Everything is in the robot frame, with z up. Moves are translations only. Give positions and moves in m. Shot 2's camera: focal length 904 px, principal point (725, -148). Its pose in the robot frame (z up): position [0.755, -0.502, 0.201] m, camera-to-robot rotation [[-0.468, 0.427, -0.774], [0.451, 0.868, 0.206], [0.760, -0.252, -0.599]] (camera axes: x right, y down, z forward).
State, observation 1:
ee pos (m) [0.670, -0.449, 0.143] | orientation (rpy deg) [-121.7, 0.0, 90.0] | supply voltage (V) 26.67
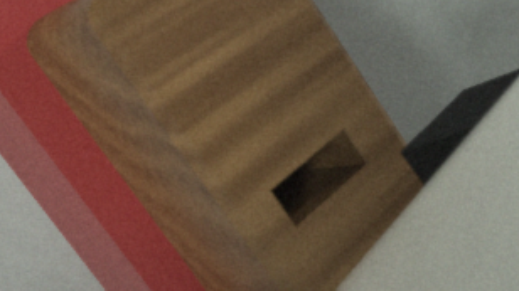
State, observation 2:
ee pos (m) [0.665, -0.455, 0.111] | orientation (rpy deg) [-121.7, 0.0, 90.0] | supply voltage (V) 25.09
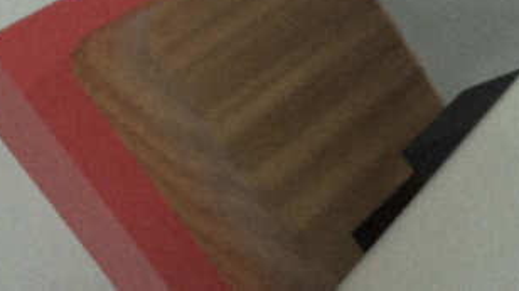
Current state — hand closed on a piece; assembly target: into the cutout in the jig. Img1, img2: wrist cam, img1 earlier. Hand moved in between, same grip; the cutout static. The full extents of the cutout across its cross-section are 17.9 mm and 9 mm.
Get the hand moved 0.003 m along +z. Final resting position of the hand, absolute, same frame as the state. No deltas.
[0.665, -0.455, 0.114]

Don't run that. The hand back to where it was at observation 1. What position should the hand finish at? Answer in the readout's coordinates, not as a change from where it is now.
[0.670, -0.449, 0.143]
